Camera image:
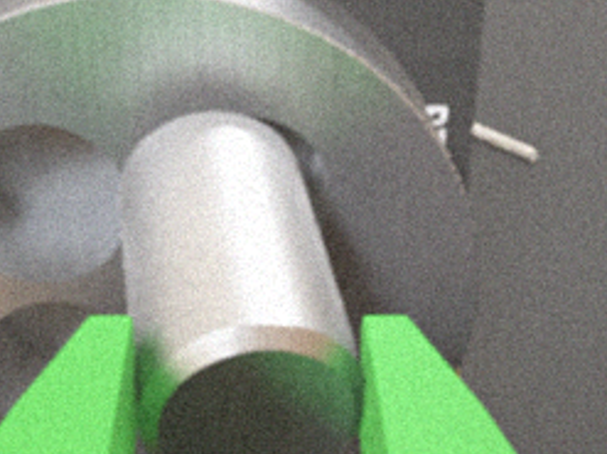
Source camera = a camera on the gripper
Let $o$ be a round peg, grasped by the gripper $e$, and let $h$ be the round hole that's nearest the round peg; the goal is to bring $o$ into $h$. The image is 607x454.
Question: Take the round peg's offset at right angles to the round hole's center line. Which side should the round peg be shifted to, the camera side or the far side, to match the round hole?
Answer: The far side, 5.5 mm.
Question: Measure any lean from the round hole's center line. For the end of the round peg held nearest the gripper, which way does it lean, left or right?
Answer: right
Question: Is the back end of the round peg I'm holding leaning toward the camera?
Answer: No.
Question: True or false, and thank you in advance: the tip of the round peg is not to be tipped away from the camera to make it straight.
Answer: False
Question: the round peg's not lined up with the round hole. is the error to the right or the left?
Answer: to the left
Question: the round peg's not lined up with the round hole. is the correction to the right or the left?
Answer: to the right
